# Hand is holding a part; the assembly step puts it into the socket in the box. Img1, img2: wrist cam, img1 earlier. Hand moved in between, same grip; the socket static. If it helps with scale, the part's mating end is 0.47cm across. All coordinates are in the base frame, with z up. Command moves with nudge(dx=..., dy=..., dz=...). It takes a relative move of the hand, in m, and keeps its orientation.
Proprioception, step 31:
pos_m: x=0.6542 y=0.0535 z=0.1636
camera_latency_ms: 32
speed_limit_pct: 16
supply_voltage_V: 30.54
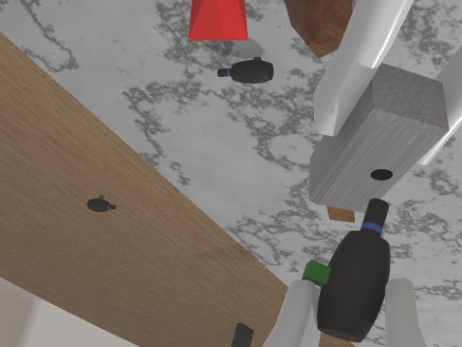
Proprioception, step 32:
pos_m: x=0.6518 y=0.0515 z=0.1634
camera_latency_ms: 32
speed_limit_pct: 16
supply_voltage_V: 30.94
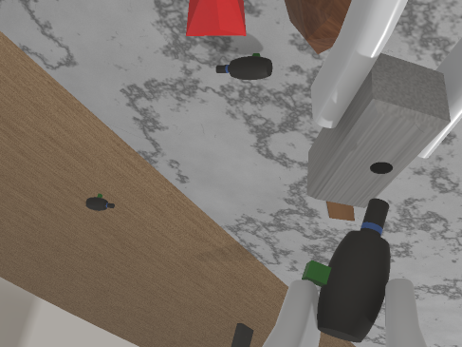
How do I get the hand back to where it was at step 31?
nudge(dx=0.0024, dy=0.0020, dz=0.0002)

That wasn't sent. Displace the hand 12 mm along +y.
nudge(dx=0.0000, dy=0.0120, dz=0.0000)
